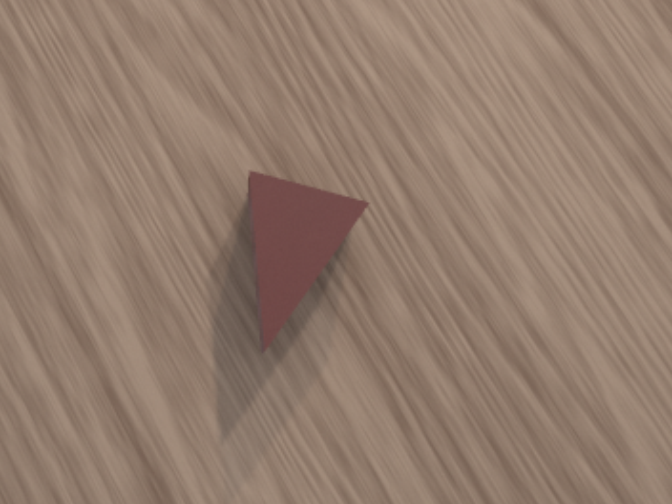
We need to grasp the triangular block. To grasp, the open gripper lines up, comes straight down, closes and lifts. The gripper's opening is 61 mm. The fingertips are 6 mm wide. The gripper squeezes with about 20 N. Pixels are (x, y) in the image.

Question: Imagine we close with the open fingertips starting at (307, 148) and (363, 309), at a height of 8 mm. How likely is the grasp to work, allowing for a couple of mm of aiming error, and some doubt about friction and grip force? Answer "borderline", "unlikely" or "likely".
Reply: borderline
